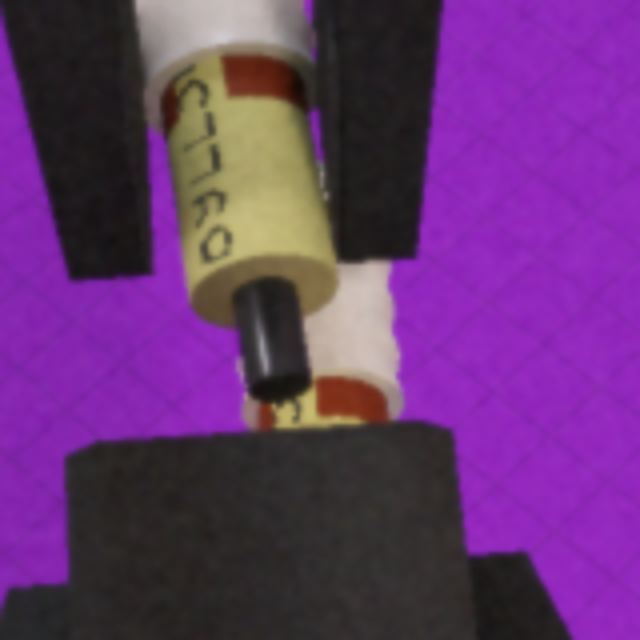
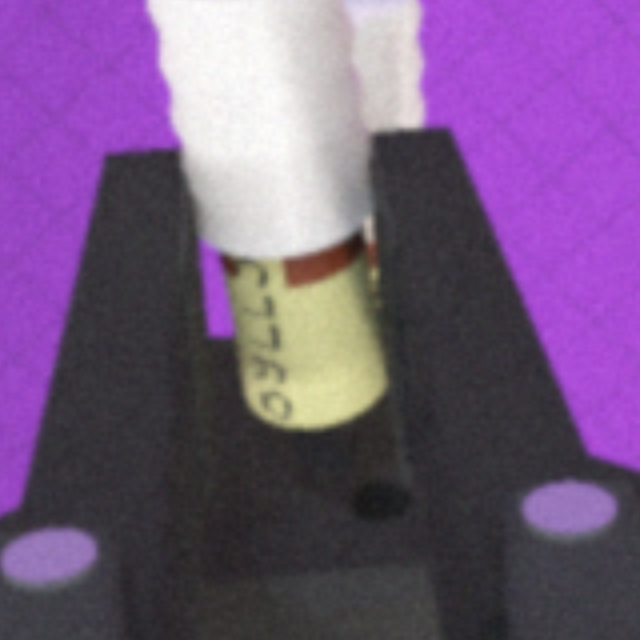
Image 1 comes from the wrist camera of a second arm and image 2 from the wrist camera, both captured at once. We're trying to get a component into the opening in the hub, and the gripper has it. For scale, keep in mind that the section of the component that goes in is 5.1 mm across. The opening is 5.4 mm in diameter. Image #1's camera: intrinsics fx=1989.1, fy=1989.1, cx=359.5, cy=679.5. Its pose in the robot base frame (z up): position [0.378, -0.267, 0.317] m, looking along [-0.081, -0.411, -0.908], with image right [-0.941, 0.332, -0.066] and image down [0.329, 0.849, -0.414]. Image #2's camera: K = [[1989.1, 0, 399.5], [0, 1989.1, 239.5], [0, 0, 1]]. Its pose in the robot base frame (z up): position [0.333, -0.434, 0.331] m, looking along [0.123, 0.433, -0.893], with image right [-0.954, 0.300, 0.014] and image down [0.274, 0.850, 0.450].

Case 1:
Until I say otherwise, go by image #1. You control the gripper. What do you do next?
Swing the component's tail end 4° right and 3° away from the camera, pivoting on its leading end. Move the component 3.9 mm right and 2.0 mm away from the camera. Then guide it straight in.
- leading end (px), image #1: (280, 389)
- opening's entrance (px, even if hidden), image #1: (339, 478)
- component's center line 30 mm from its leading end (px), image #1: (224, 49)
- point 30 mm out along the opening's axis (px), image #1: (309, 140)
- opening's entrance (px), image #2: (378, 501)
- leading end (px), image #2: (329, 456)
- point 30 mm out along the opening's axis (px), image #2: (360, 201)
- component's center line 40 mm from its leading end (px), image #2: (255, 36)
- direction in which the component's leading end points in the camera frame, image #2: [0.11, 0.82, 0.56]
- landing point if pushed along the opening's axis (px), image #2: (334, 519)
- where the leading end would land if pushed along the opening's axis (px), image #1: (286, 470)
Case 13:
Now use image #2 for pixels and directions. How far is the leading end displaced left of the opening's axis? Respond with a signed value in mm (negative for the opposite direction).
3.9
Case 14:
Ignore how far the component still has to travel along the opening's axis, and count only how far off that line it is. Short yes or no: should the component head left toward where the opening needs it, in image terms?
No
